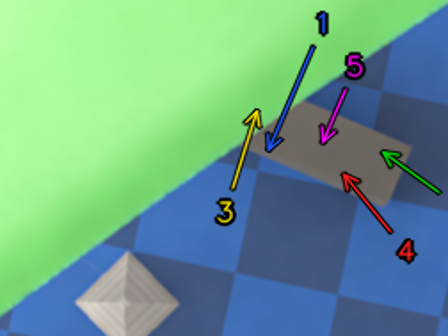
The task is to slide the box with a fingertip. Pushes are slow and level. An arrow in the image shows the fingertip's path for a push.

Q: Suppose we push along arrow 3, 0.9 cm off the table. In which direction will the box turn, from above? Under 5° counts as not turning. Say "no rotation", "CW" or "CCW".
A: CW
